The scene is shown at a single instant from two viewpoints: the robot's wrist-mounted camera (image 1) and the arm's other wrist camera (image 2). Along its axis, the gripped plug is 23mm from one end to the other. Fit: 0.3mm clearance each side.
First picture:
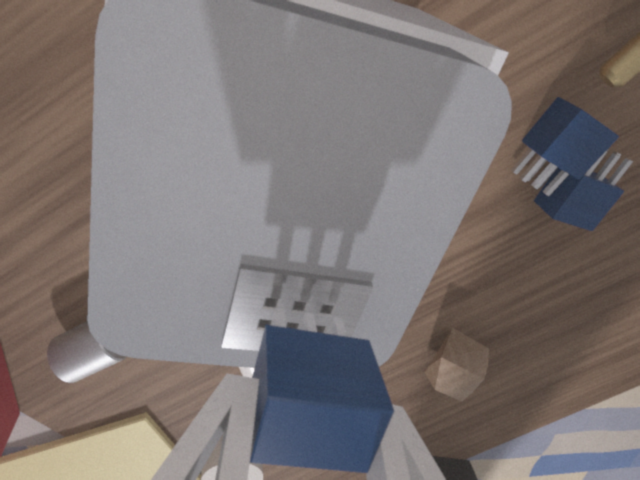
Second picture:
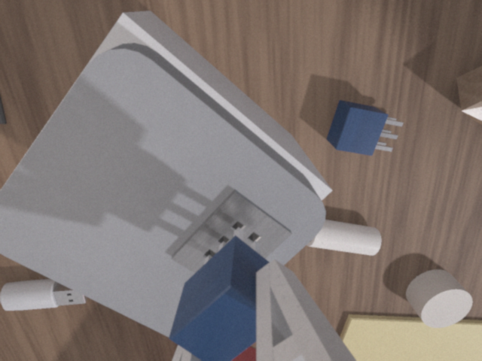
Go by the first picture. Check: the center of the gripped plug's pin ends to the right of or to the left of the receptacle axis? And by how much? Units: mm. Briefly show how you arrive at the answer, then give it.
Tip at (304, 329), receptacle at (296, 317)
Gap along the axis ≈ 3.7 mm
Pushed straight in, it lands at (302, 314)
Its miss has a component of 6.5 px to the right
Scale that way ≈ 5.63 px/mm
Offset = 6.5 / 5.63 = 1.2 mm
Answer: Right, 1.2 mm
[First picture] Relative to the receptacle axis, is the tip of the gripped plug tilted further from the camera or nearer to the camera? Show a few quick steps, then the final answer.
If it were straight, the gripped plug would be seen about 46° from end-on
It's seen about 36° from end-on
Its back end leans 46 - 36 = 10° nearer to the camera, so its tip points further from the camera
Answer: Further
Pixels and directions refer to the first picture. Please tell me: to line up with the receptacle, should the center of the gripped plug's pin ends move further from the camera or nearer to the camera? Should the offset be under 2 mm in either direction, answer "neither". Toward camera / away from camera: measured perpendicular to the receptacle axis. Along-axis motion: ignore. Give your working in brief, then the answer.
The first picture: tip at (304, 329), receptacle at (296, 317)
The second picture: tip at (232, 251), receptacle at (231, 246)
Let g be the gap along the axis, d the offset away from the first picture's camera, and s the offset to the right in the first picture
s ≈ 1.2 mm
In the first picture it looks 2.1 mm out along the axis: 0.7 g + 0.72 d - 0.01 s = 2.1
In the second picture it looks 0.0 mm across the axis (right is positive): 0.89 d + 0.45 s = 0.0
Solving: g = 3.6 mm, d = -0.6 mm
Answer: neither
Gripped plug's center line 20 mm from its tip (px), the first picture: (318, 419)
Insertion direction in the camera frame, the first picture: [-0.13, -0.55, 0.82]
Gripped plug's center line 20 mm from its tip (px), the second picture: (225, 317)
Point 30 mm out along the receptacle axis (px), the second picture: (247, 358)
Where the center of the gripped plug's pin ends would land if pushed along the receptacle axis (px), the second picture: (230, 242)
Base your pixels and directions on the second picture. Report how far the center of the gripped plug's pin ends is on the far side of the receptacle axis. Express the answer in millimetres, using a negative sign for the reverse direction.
-1.3
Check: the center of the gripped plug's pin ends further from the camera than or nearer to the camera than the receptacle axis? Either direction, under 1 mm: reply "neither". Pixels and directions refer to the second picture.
Nearer
